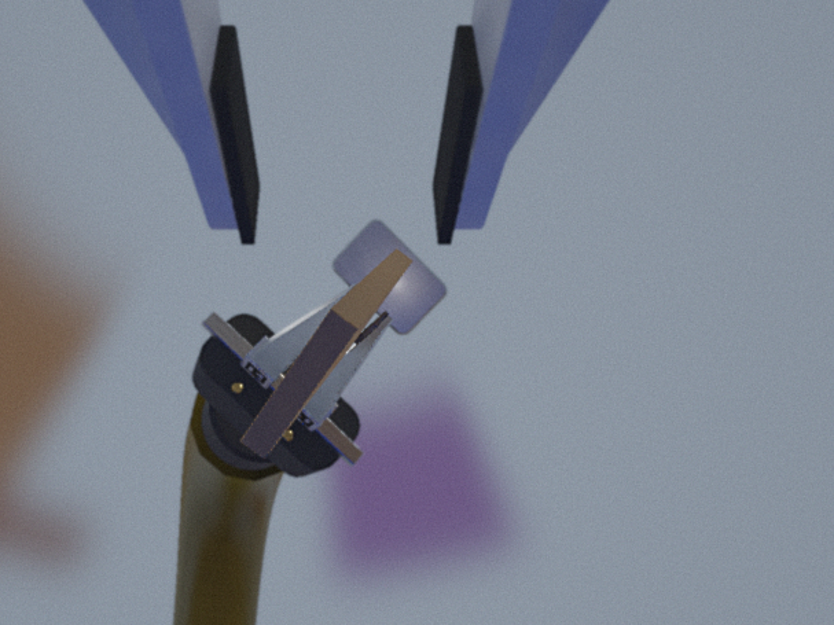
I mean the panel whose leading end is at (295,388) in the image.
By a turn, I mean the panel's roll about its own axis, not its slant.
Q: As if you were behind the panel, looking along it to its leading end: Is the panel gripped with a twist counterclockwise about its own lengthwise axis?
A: no
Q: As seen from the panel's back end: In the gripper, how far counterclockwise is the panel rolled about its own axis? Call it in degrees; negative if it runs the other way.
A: -8
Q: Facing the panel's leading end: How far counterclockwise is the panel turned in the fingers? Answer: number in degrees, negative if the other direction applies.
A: 8
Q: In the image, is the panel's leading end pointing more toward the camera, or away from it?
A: toward
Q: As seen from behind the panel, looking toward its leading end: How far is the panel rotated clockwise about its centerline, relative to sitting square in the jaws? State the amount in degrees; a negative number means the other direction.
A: 8
